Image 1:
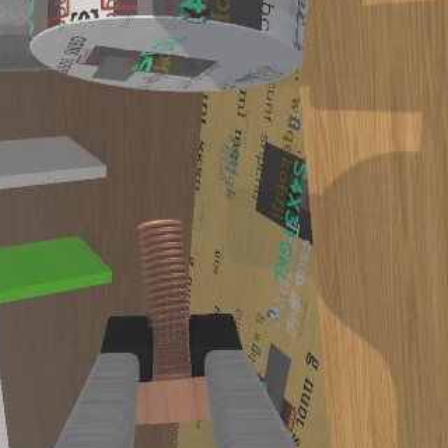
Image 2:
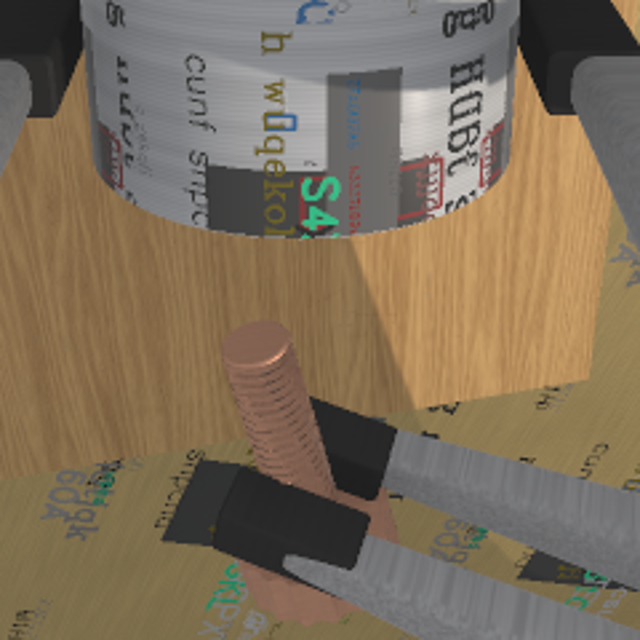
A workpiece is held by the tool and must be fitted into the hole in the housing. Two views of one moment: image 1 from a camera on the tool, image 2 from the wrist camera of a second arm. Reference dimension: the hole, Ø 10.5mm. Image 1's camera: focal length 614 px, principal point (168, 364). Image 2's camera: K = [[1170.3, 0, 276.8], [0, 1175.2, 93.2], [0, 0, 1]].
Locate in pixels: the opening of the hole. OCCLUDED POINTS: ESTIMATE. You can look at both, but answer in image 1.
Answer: (165, 64)
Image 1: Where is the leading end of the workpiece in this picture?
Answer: (159, 224)
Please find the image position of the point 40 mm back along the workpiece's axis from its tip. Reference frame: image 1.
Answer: (178, 410)
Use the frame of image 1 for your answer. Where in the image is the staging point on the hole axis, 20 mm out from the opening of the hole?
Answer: (161, 171)
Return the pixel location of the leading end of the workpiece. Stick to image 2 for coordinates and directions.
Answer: (254, 341)
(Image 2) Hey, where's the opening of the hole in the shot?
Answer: (289, 139)
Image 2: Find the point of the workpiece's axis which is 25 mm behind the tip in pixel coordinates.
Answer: (297, 478)
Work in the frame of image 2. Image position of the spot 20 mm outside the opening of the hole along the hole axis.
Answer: (290, 280)
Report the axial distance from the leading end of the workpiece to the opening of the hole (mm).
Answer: 30.2 mm
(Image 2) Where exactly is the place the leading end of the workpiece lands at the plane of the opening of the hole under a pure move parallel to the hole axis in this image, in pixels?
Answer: (250, 135)
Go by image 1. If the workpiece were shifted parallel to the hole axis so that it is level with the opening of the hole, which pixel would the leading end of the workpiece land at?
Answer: (165, 70)
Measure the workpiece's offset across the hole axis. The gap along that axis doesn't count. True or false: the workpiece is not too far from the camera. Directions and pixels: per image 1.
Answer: False
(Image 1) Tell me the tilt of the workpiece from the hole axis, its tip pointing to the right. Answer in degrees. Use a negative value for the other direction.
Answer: -8
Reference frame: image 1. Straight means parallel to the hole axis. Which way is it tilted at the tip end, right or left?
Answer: left
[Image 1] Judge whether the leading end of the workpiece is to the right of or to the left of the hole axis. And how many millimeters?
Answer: Right, 0.1 mm
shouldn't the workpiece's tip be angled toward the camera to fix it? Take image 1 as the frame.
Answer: yes
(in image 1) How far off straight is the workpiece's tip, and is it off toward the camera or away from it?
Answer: 11°, away from the camera
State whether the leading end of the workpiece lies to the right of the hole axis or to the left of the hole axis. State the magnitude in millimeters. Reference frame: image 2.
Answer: Left, 4.9 mm
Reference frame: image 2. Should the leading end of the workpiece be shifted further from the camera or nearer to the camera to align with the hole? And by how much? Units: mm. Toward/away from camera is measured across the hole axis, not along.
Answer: Nearer, 1.6 mm
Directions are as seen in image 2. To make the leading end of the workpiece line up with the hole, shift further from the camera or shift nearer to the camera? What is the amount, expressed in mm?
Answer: Nearer, 1.6 mm
